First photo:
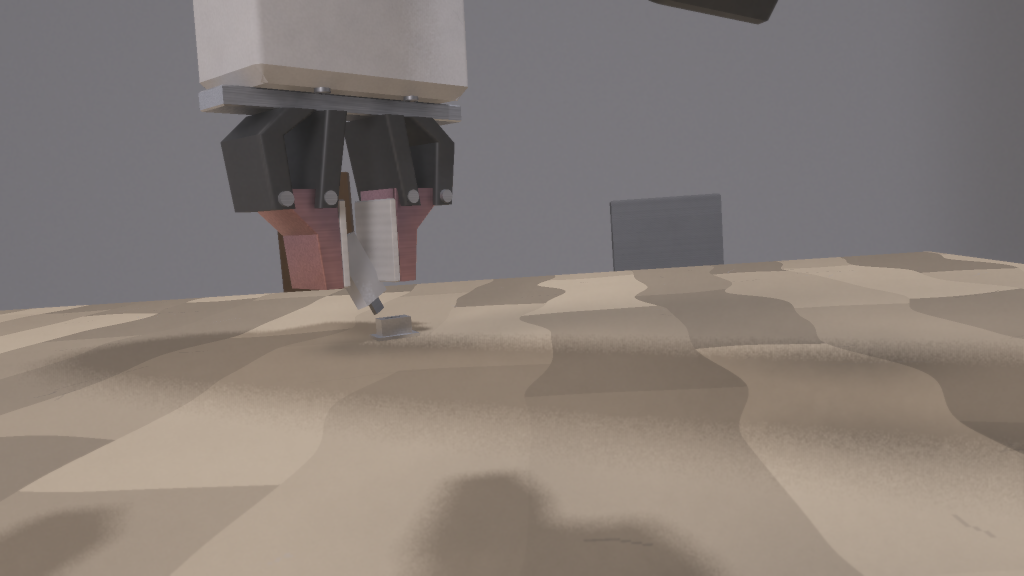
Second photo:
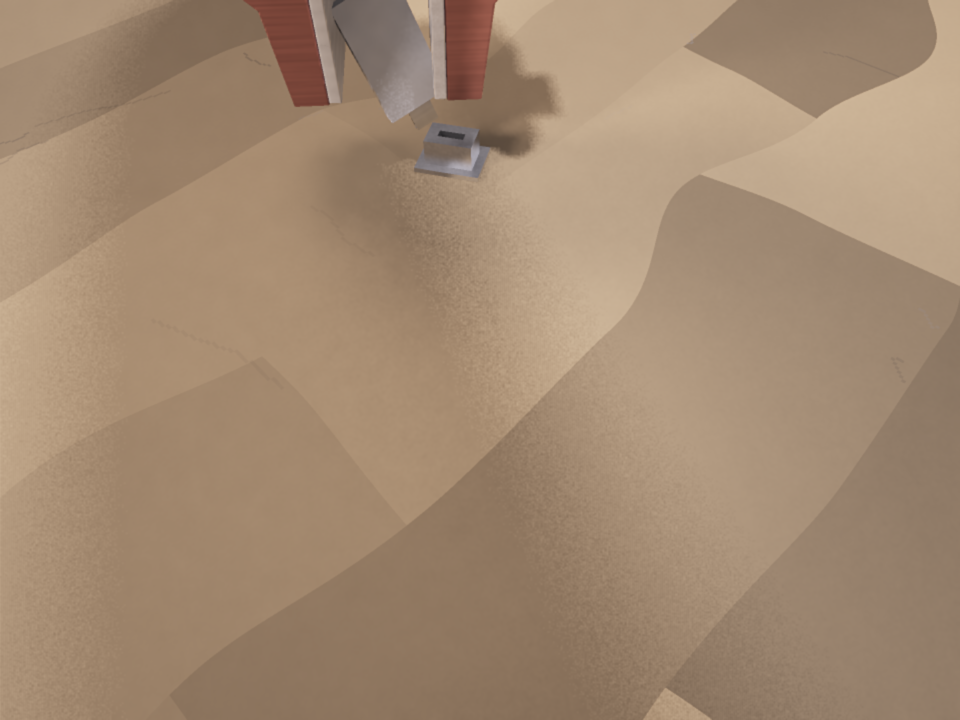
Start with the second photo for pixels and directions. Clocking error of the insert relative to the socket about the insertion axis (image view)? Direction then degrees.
CCW 39 deg
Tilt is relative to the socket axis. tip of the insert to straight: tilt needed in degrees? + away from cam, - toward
+10°
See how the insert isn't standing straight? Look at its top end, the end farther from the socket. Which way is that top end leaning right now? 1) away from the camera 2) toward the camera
1
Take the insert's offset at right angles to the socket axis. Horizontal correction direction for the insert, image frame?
right
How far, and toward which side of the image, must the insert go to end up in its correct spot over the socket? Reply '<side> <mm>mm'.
right 4.9mm
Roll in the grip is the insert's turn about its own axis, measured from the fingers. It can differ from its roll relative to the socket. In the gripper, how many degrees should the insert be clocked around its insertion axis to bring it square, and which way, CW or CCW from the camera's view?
17° CW
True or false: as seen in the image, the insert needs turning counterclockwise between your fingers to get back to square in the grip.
False
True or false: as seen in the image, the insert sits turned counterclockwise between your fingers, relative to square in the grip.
True
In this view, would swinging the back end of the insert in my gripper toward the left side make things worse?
Yes
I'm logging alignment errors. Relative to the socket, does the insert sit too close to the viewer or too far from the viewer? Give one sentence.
It sits too far from the viewer.
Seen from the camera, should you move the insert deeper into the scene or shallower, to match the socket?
Shallower
